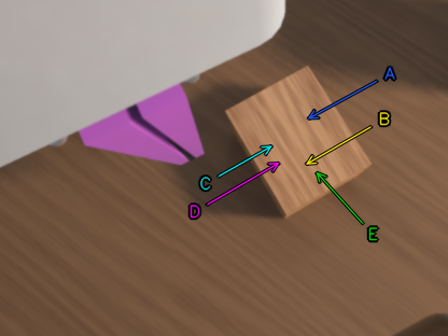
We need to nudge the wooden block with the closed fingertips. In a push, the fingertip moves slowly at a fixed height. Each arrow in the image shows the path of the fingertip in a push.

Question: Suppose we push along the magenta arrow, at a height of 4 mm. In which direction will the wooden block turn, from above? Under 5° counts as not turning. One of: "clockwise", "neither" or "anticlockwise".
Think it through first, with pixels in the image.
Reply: The push goes from (207, 204) to (278, 163).
In the image, it goes mostly right.
The center of mass is at (295, 146). Projected to the push's height, it's at (294, 152).
The push's line passes through the center of mass.
Pushing right, through the center of mass, slides it with almost no turn.
Answer: neither
